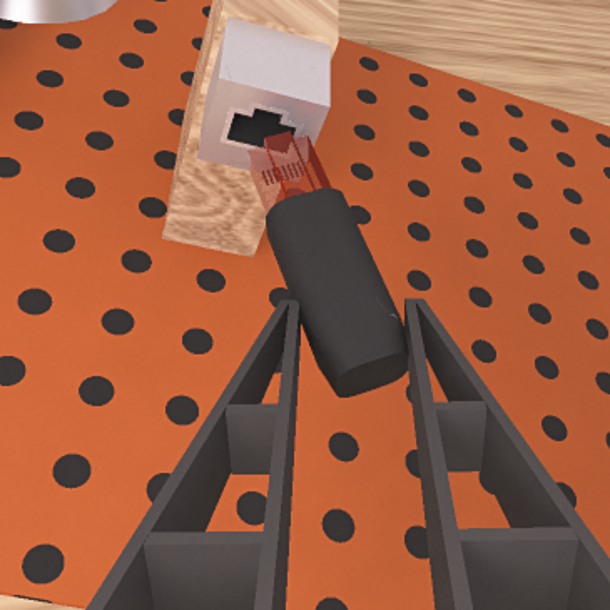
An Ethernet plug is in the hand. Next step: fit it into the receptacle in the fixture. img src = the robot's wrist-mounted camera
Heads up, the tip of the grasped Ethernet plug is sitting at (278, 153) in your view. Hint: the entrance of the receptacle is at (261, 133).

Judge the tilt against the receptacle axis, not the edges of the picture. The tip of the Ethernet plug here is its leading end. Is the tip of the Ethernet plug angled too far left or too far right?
Too far left

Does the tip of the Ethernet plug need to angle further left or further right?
Further right

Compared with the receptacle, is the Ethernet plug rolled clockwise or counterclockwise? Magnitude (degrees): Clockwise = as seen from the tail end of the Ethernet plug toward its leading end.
19° counterclockwise

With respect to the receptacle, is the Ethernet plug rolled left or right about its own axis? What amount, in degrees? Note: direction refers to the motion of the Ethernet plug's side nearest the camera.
19° left

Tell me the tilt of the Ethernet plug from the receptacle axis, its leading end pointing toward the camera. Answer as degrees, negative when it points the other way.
6

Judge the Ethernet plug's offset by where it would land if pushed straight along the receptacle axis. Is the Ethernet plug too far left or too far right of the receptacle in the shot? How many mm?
Right, 3.4 mm

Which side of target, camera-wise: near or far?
Far.
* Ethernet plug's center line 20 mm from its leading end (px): (313, 236)
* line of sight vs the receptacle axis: 41°
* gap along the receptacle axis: 4.0 mm
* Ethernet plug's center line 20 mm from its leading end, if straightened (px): (273, 232)
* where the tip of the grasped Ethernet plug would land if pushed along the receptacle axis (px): (279, 138)
